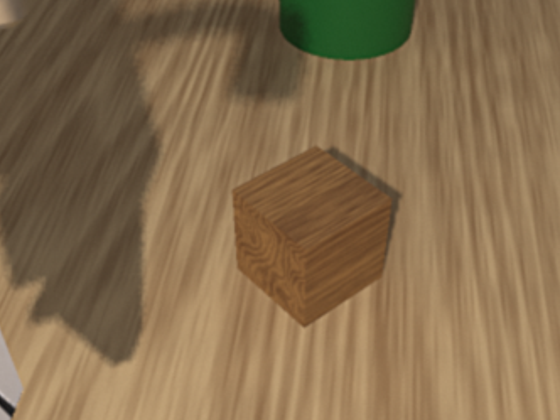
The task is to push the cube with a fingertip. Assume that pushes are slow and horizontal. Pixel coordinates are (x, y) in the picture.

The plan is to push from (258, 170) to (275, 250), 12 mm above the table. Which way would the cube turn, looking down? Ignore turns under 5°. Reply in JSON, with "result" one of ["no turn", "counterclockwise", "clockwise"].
{"result": "counterclockwise"}
